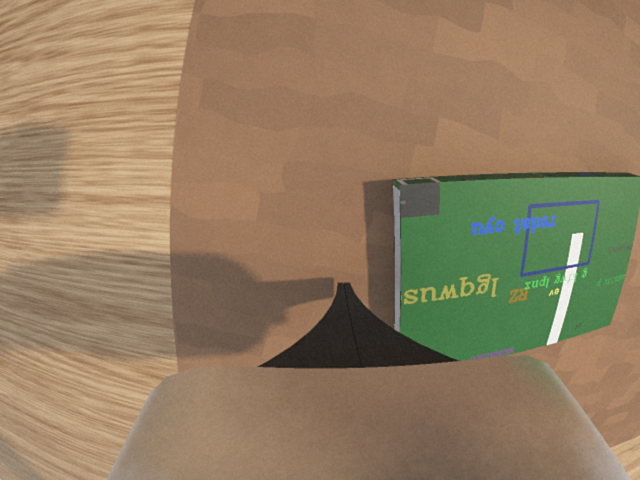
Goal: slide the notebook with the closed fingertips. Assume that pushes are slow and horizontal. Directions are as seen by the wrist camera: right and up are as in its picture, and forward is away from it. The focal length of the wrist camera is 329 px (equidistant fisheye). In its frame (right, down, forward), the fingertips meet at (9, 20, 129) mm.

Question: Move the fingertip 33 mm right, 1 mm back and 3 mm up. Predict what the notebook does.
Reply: It slides along with almost no turn.
